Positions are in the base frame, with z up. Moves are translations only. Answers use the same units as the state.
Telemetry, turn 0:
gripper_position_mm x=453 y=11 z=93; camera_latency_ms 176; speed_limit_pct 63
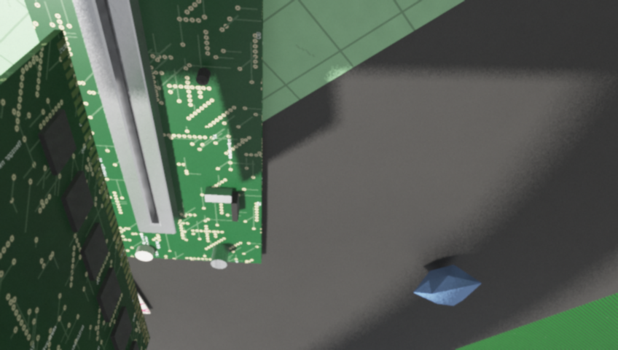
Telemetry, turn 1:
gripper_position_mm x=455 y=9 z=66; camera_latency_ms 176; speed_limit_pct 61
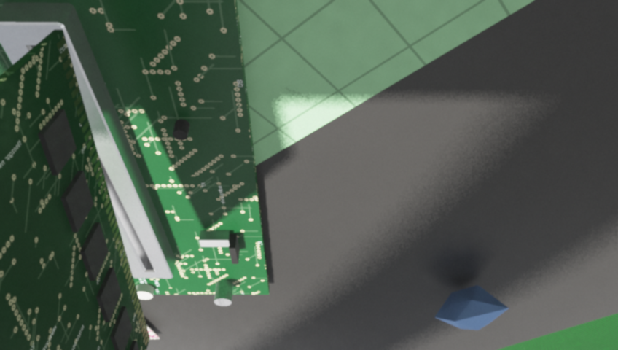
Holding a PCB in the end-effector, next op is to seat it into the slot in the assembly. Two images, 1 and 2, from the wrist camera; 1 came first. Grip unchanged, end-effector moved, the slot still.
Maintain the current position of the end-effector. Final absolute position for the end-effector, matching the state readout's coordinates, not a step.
x=455 y=9 z=66
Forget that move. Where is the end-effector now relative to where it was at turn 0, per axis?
x=2 y=-2 z=-27
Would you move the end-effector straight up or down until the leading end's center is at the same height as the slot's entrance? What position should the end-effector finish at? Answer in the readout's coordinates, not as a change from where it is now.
x=455 y=9 z=51
